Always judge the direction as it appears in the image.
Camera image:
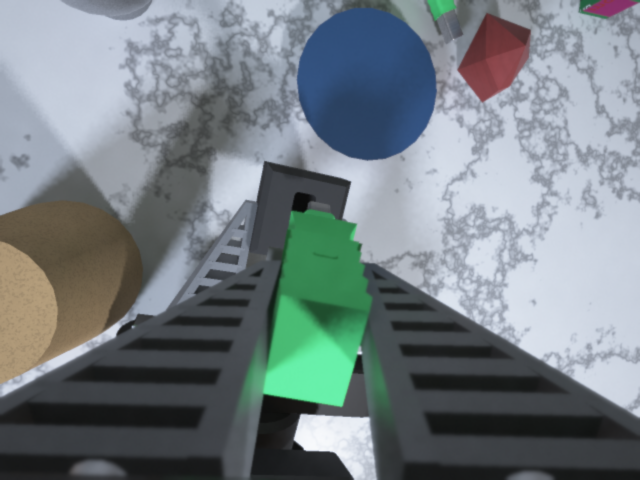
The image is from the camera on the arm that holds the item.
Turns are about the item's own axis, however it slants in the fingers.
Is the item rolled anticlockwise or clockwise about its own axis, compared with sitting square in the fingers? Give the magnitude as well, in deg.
clockwise, 10°
